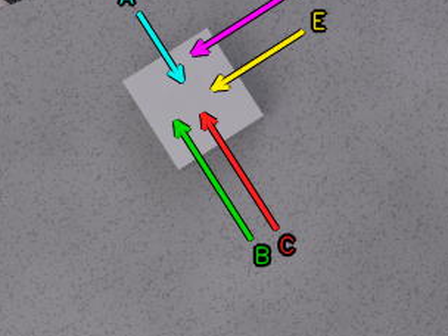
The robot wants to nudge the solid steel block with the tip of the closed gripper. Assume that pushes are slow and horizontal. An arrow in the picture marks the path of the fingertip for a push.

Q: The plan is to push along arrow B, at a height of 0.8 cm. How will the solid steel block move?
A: It slides, and turns clockwise by about 25° (seen from above).
